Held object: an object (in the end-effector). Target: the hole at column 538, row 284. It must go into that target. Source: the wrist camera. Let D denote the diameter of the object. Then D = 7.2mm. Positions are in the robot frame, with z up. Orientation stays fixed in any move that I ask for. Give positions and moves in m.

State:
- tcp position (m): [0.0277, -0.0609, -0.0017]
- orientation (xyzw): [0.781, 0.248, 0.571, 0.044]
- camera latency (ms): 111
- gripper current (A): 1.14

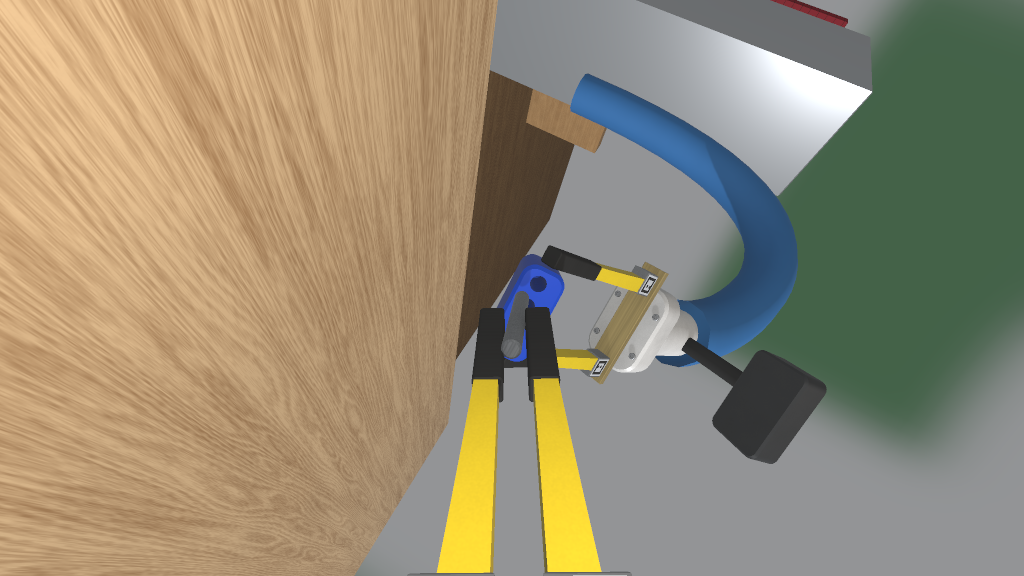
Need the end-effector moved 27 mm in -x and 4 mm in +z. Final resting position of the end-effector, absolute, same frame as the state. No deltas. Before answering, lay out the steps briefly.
Now at [0.0277, -0.0609, -0.0017]
Move by [-0.0270, 0.0000, 0.0040]
x: 0.0277 - 0.0270 = 0.0007
y: -0.0609 + 0.0000 = -0.0609
z: -0.0017 + 0.0040 = 0.0023
Answer: [0.0007, -0.0609, 0.0023]
